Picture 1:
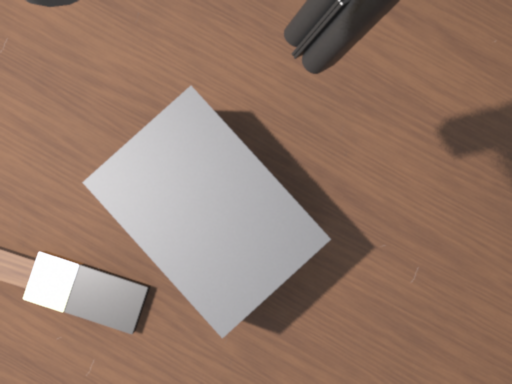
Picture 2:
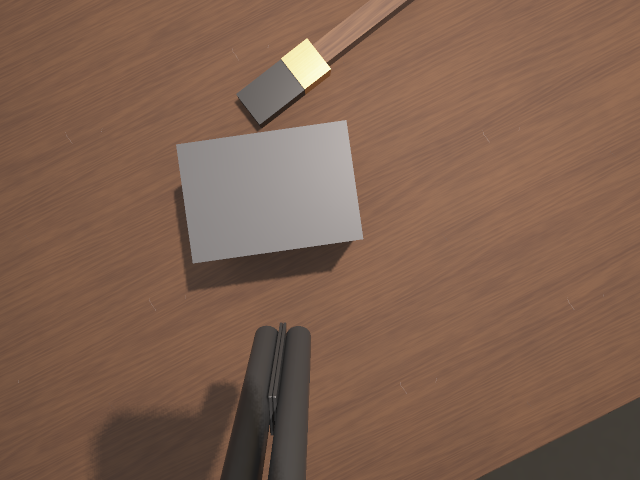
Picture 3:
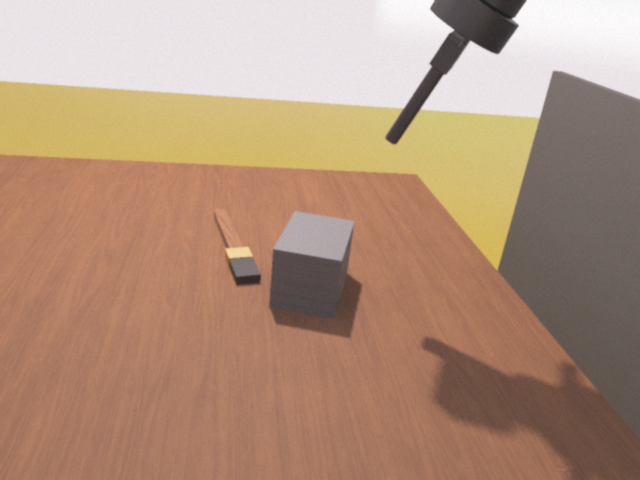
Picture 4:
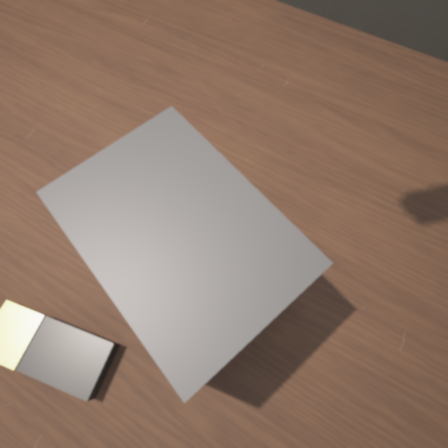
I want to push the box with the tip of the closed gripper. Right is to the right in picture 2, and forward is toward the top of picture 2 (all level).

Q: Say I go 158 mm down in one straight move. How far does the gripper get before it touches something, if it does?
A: All the way
